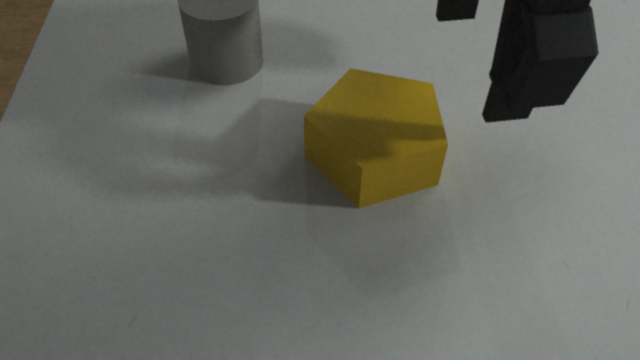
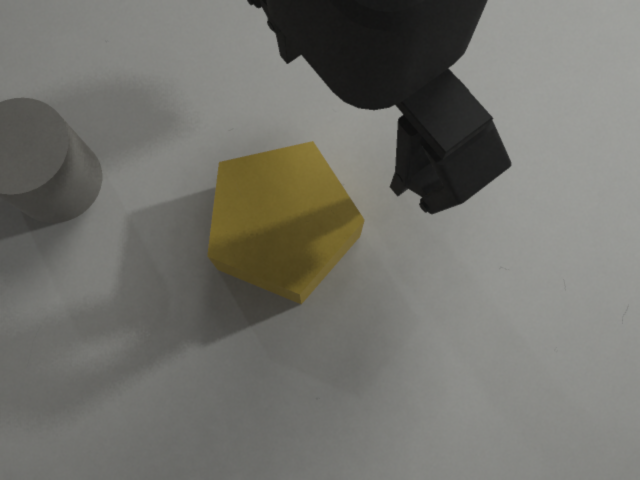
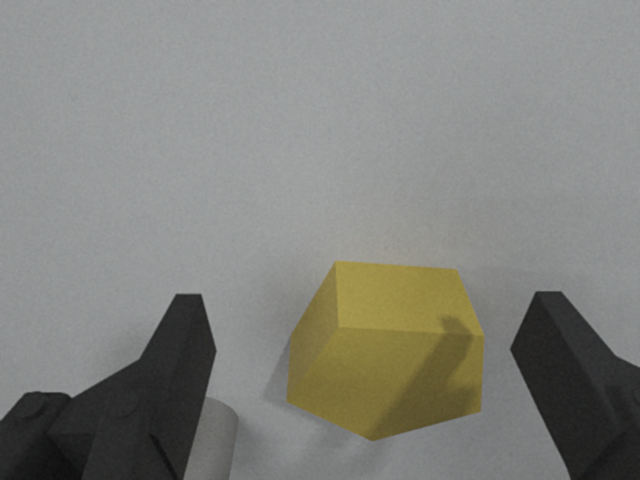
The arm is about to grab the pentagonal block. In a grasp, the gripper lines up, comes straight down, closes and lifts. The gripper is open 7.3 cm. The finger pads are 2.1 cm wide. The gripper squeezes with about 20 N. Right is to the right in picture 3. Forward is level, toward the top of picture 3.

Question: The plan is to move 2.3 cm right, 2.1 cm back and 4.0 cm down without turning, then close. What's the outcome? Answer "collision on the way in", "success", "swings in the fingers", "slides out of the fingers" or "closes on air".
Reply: success
